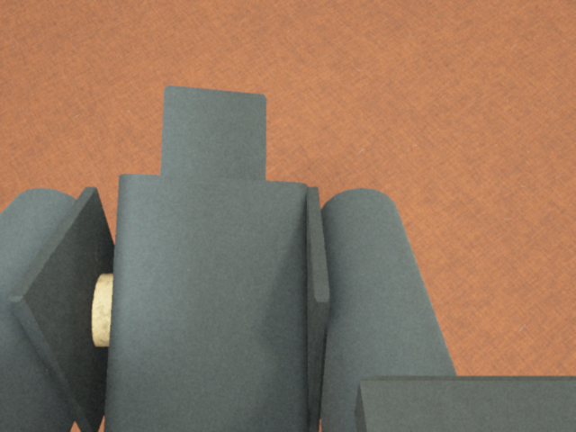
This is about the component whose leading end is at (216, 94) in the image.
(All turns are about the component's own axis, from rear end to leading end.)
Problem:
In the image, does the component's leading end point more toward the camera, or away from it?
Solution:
Away
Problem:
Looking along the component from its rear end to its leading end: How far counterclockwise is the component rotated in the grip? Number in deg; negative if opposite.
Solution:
-13
